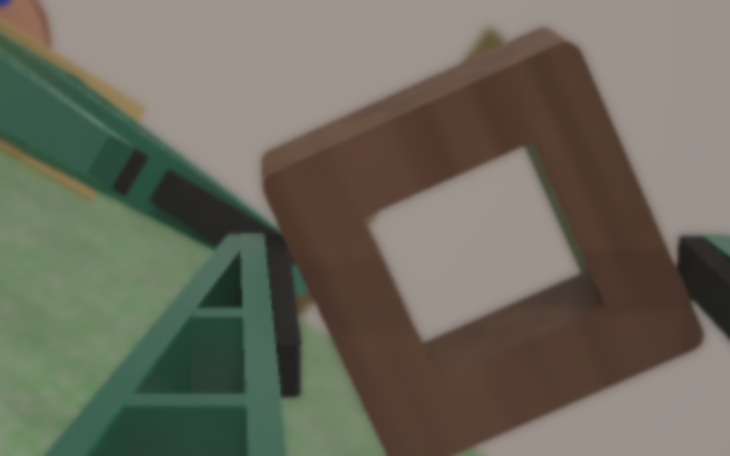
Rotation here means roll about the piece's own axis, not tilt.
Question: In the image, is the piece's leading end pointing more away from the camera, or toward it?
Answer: Away

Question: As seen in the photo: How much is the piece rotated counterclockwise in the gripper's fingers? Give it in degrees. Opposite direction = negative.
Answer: 25
